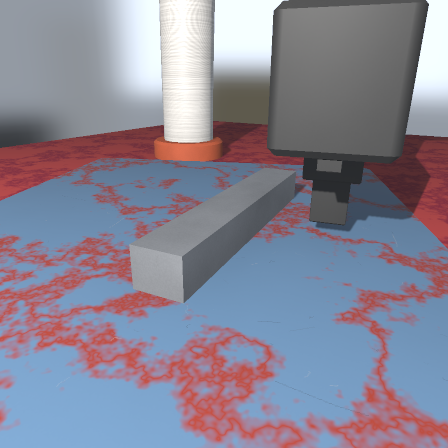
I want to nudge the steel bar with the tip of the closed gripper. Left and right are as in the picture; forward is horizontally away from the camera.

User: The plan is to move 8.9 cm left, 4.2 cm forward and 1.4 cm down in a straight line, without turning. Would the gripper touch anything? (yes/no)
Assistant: yes
